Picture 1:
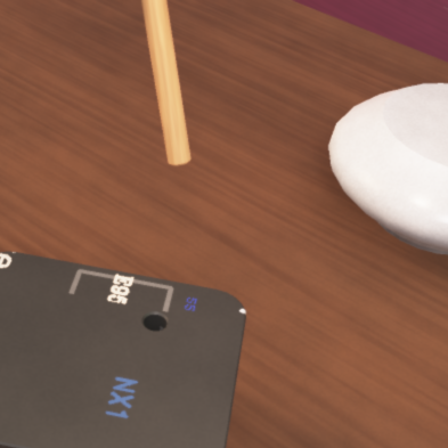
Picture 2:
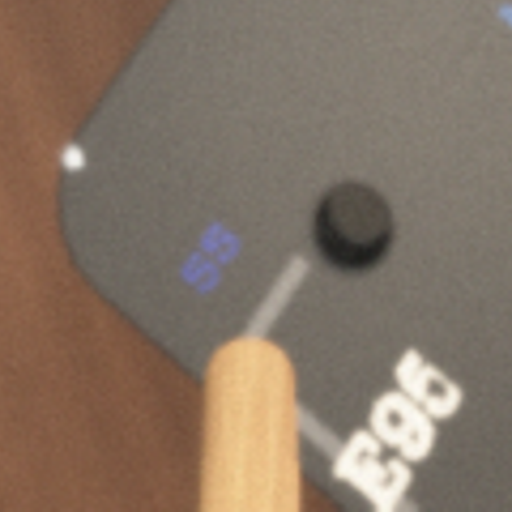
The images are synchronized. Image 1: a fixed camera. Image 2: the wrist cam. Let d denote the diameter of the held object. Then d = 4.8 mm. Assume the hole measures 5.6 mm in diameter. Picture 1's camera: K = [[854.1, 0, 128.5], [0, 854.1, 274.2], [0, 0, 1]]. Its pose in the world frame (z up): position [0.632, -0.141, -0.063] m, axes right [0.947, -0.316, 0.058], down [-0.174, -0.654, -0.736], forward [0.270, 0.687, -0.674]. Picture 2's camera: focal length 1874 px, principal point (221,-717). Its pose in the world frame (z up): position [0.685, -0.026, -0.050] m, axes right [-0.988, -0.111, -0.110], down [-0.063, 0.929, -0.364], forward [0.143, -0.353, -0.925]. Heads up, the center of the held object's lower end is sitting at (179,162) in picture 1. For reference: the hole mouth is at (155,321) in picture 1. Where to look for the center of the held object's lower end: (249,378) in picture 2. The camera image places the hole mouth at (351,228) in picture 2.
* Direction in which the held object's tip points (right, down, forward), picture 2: [0.02, 0.01, 1.00]

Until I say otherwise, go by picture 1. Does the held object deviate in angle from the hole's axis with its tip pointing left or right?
Right
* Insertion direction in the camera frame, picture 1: [-0.06, 0.74, 0.67]
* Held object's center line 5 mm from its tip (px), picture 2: (249,434)
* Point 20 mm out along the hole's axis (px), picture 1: (162,258)

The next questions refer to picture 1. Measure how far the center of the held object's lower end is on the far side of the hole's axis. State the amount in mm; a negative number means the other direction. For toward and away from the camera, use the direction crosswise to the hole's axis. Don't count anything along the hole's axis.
4.7
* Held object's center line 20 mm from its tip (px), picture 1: (164,67)
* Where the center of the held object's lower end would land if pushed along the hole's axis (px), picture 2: (304,277)

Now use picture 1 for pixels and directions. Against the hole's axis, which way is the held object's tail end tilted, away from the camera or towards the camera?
Away
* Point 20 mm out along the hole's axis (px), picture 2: (337,260)
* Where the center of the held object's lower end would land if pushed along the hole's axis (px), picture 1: (162,308)
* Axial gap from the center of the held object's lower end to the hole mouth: 42.8 mm

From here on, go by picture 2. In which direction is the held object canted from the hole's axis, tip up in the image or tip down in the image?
Up

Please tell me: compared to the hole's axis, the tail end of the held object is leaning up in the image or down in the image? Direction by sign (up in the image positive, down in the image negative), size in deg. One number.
-21

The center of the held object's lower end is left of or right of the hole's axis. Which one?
Left

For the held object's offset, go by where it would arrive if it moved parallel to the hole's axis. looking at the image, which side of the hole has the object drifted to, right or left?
left
